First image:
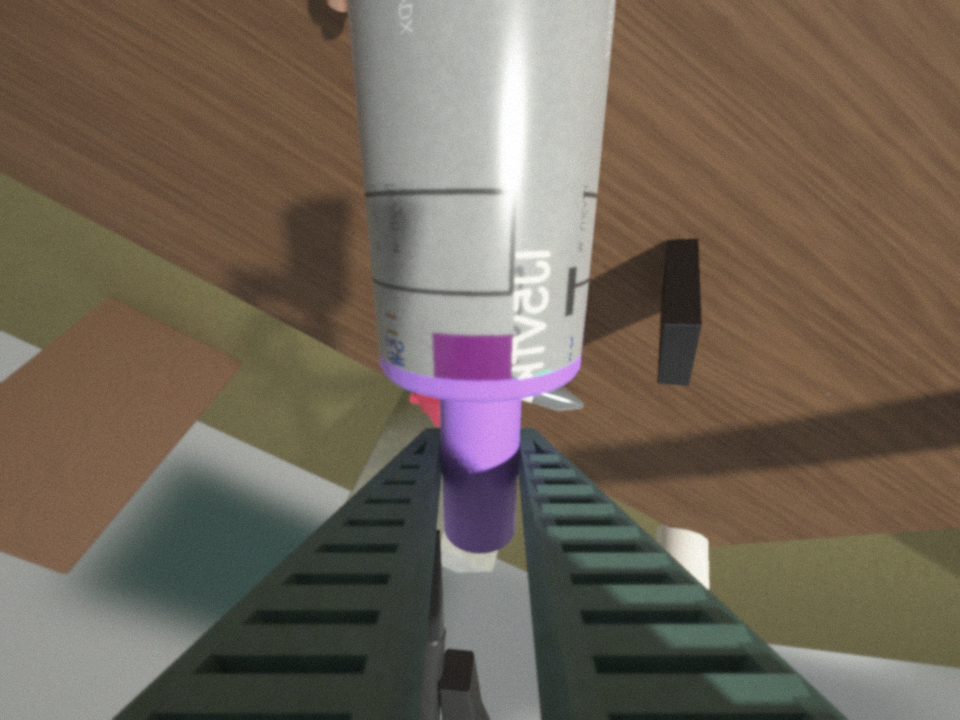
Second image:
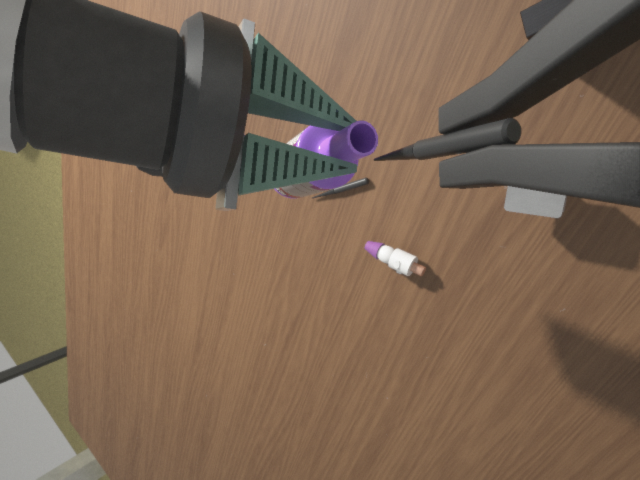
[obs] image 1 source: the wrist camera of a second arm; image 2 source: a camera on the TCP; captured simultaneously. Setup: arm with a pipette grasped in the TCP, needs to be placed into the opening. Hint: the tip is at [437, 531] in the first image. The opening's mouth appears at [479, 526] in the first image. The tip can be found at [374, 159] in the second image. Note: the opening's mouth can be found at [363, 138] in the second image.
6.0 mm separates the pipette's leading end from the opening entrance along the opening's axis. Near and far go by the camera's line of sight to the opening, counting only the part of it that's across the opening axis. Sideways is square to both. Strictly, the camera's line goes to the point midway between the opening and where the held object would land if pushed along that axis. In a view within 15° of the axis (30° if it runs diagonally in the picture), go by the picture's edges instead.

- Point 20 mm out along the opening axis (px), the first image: [479, 585]
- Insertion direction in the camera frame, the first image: [0.00, -0.94, -0.35]
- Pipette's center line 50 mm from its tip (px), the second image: [439, 146]
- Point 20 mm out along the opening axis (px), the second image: [383, 128]
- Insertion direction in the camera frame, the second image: [-0.37, -0.03, 0.93]
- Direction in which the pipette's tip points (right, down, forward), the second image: [-0.37, -0.10, 0.92]
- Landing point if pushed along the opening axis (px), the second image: [368, 161]
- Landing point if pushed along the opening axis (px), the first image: [437, 513]
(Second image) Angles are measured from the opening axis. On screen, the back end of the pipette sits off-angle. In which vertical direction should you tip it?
Up
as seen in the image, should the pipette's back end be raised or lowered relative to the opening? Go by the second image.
it should be raised.
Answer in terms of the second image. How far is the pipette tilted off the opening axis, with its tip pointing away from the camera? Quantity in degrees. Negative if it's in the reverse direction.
2
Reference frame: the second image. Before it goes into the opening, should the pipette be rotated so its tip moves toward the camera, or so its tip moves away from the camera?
It should be rotated so its tip moves toward the camera.
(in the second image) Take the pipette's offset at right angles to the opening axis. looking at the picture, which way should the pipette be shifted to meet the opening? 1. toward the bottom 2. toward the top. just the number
2
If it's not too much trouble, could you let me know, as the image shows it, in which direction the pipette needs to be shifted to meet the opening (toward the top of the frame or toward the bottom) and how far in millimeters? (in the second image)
Toward the top of the frame, 11.8 mm
